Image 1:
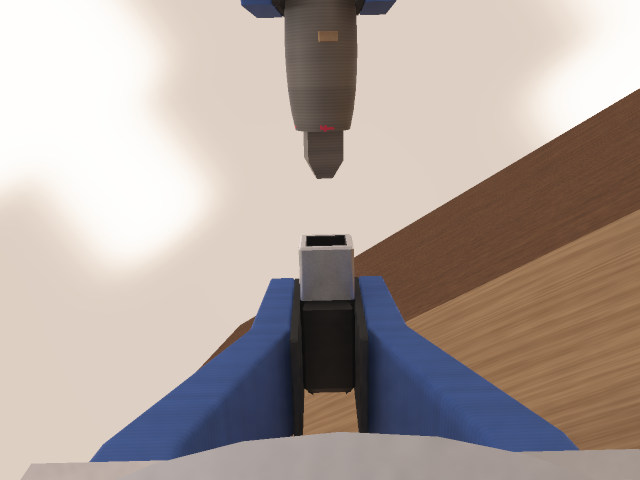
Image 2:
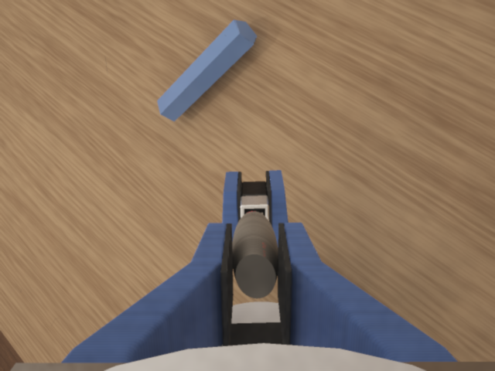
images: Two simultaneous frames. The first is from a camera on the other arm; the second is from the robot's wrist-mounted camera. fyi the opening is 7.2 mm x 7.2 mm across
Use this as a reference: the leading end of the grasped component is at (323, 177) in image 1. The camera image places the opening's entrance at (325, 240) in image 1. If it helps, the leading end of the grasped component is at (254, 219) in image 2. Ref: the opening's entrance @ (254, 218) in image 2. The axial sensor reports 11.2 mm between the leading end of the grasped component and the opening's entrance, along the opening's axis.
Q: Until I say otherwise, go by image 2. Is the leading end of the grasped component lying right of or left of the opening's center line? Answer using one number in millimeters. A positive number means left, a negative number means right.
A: 0

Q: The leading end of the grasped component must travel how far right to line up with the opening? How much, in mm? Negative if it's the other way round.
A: 0

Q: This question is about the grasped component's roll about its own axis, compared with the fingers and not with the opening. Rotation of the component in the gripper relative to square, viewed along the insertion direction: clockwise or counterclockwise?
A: Counterclockwise

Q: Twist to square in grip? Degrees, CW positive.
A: +9.6°

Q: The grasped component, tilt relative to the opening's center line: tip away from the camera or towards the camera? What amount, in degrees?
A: 0.0°

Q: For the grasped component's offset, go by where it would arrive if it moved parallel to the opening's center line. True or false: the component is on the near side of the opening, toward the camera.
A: True

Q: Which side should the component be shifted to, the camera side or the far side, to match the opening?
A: The far side, 4 mm.

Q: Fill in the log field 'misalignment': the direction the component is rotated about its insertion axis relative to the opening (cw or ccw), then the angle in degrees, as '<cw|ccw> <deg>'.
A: ccw 8.1

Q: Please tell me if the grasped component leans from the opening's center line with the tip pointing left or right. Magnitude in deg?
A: 0.0°
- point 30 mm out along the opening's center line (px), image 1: (322, 73)
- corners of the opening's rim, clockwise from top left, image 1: (306, 236), (344, 235), (346, 245), (306, 246)
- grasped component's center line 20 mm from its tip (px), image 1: (321, 66)
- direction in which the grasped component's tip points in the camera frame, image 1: [0.02, 0.97, 0.26]
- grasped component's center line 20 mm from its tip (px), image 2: (255, 245)
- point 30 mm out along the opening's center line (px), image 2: (255, 256)
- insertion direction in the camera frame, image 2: [0.01, -0.31, 0.95]
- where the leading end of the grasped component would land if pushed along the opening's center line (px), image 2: (254, 207)
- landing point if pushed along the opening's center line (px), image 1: (325, 234)

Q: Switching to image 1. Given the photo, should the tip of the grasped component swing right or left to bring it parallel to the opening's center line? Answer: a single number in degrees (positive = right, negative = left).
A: 0.0
